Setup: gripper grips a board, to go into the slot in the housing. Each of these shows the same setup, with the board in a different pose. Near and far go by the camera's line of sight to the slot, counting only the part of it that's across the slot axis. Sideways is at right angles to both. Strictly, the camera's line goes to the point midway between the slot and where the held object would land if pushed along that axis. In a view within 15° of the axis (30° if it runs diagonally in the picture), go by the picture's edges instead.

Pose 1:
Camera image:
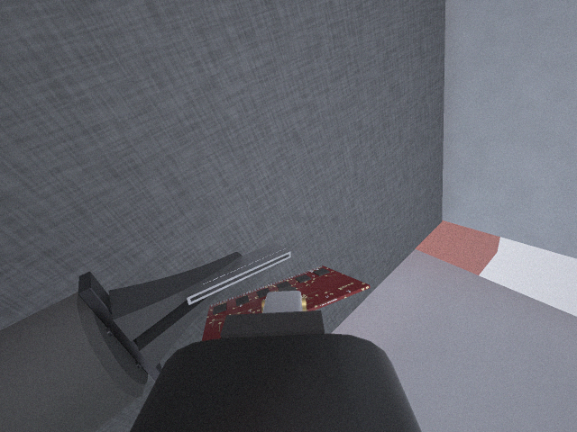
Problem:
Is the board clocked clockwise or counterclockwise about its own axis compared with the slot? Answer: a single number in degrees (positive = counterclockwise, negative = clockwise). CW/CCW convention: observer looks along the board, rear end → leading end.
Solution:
1
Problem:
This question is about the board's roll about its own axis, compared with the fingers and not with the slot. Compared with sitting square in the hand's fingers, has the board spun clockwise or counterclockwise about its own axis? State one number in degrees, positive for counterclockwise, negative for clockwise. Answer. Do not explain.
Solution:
5
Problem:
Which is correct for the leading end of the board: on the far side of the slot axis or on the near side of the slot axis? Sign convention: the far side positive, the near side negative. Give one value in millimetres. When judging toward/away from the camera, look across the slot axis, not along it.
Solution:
0.9
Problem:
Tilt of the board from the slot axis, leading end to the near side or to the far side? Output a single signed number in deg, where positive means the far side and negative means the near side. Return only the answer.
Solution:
29
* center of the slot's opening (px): (246, 274)

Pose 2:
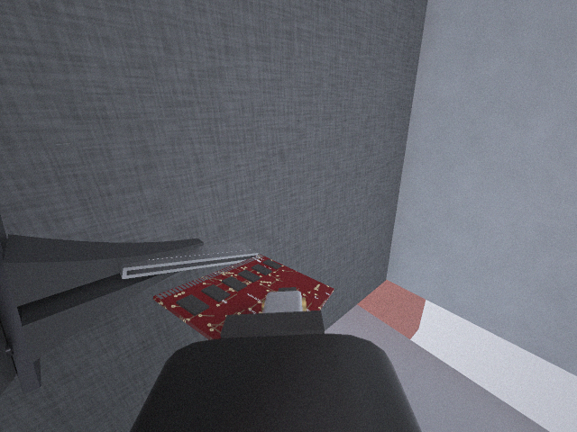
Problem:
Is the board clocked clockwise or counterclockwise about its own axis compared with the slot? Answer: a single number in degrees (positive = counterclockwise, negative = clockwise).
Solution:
-1
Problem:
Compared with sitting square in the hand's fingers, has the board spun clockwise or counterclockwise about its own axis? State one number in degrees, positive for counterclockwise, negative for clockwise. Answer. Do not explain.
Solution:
-18
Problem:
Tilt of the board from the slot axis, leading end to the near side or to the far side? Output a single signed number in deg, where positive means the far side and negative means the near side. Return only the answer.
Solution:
-16
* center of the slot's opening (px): (204, 263)

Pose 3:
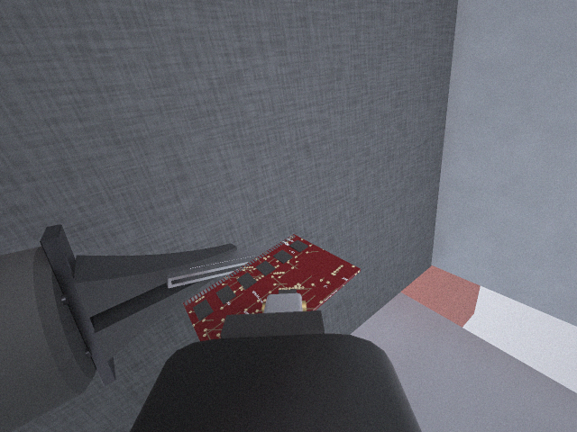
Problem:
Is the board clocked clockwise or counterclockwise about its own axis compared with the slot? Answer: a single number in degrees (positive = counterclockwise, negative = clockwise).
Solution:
23
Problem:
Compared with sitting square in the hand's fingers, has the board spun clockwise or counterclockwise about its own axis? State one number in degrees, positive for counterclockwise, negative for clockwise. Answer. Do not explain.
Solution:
11
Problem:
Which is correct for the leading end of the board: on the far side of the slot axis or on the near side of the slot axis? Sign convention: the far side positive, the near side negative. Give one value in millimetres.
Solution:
-4.4
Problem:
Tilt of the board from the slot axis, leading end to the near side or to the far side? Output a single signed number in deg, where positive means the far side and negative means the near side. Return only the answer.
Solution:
-1
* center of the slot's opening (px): (238, 267)

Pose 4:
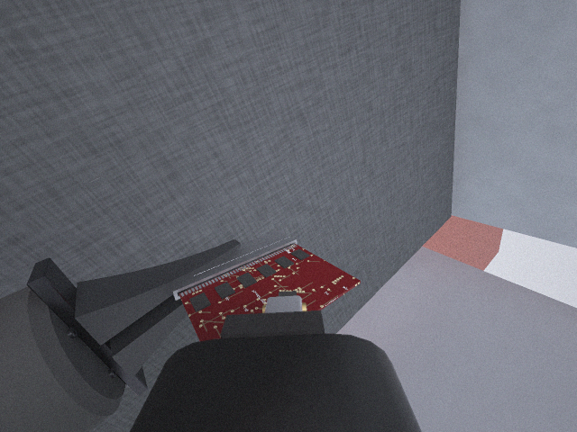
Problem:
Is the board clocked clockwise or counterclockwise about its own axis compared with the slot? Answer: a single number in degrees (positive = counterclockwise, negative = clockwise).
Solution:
0
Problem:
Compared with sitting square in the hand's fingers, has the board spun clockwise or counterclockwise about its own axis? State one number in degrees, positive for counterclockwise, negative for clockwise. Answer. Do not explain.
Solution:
0
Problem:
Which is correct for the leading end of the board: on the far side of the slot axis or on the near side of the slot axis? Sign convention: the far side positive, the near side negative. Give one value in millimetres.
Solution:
0.0
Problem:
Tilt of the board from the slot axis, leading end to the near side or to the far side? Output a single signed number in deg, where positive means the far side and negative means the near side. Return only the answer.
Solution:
0
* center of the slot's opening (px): (245, 265)
